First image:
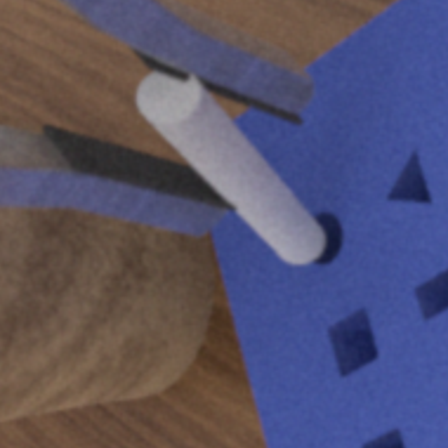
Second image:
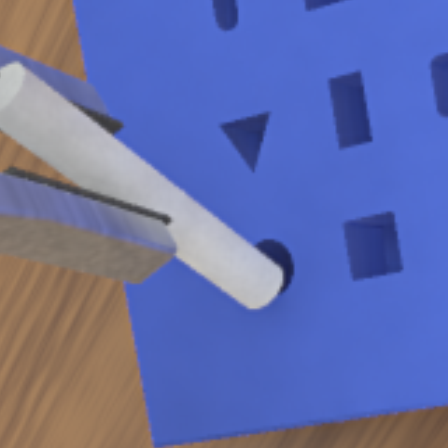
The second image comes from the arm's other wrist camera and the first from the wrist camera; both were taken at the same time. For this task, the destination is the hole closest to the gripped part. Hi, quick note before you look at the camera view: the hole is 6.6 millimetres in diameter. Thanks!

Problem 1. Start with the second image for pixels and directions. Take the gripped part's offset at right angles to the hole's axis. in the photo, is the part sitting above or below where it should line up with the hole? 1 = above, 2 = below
2
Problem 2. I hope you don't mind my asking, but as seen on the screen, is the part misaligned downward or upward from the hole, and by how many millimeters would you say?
Downward, 2.2 mm
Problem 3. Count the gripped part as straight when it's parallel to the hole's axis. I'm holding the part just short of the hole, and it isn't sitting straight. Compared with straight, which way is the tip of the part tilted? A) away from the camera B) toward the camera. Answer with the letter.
B
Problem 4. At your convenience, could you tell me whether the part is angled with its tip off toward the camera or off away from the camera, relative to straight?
Toward
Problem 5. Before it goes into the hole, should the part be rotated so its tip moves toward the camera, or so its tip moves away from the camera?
It should be rotated so its tip moves away from the camera.
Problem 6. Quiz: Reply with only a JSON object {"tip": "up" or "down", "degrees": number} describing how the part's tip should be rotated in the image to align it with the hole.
{"tip": "up", "degrees": 29}
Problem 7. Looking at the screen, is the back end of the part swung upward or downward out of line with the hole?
upward
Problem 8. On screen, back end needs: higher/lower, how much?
Lower, 29°
